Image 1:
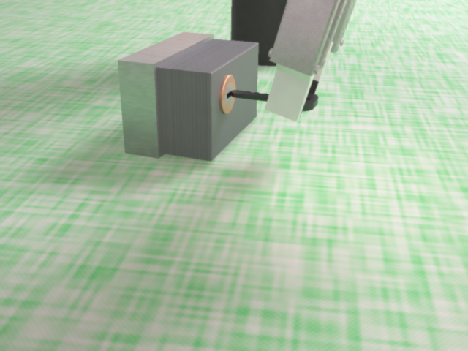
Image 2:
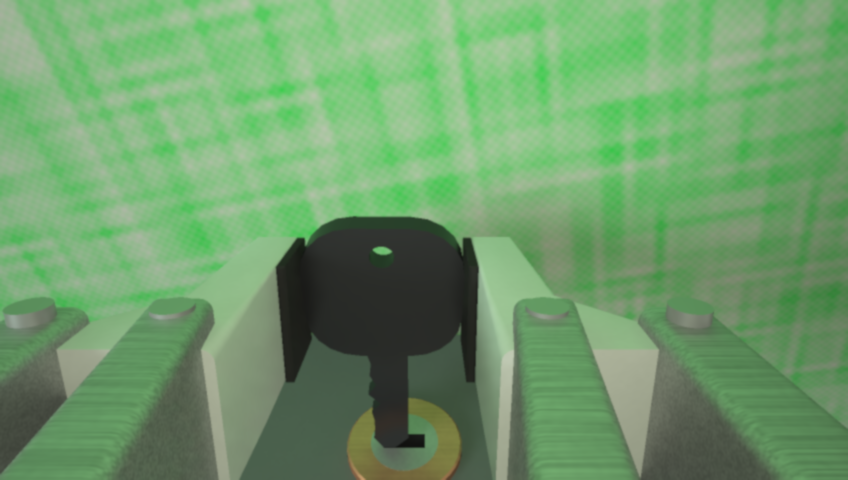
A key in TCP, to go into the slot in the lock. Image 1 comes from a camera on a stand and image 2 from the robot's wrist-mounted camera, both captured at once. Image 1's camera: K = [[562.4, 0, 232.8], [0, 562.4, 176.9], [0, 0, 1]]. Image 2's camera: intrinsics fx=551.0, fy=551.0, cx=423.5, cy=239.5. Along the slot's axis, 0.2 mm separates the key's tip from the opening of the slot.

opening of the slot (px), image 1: (229, 94)
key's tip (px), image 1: (231, 92)
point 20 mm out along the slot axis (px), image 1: (260, 98)
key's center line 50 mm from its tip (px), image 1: (312, 102)
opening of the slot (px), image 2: (404, 440)
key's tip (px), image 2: (389, 441)
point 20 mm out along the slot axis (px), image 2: (402, 371)
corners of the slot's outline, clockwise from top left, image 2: (384, 434), (425, 434), (425, 447), (383, 447)
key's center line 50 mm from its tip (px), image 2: (381, 235)
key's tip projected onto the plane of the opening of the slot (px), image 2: (389, 442)
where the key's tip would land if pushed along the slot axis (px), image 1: (231, 92)
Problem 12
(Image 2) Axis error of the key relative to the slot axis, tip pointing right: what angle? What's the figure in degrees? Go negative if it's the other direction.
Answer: -1
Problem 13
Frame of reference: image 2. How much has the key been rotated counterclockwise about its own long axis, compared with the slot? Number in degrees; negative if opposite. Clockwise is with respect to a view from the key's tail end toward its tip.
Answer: 0
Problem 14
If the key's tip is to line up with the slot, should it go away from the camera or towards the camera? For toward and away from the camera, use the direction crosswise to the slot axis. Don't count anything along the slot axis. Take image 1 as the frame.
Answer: towards
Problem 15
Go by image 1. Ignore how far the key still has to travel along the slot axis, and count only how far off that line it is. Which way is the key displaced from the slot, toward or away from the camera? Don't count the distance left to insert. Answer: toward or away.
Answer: away
